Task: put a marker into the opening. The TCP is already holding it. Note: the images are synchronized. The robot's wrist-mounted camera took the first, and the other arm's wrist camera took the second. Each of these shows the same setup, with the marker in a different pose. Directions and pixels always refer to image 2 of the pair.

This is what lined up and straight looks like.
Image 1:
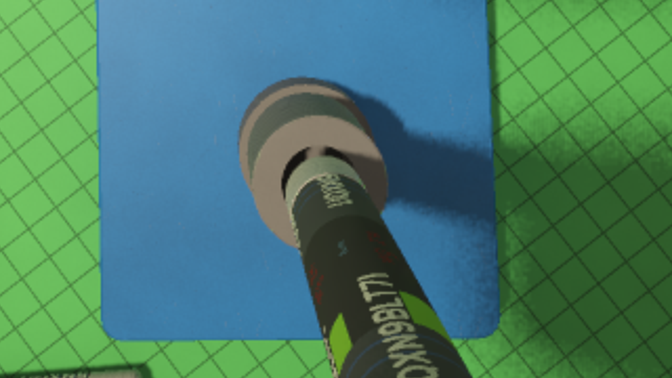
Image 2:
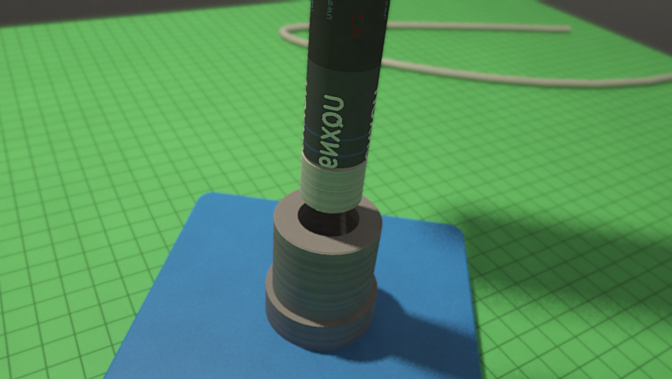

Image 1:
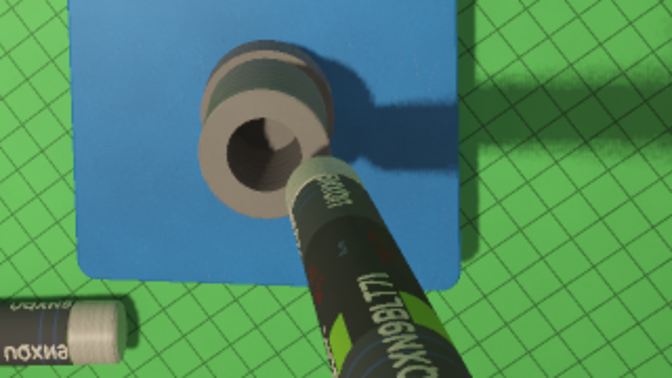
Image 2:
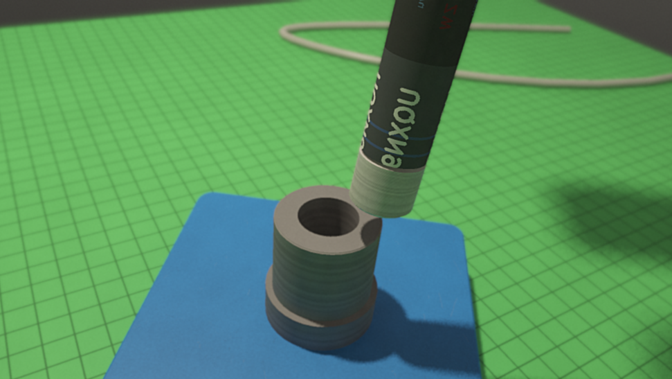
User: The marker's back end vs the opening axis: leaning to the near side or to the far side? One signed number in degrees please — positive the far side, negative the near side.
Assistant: 7
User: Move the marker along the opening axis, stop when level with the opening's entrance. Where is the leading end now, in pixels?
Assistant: x=374, y=232
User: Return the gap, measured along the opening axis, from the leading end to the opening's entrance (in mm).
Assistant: 10.3 mm
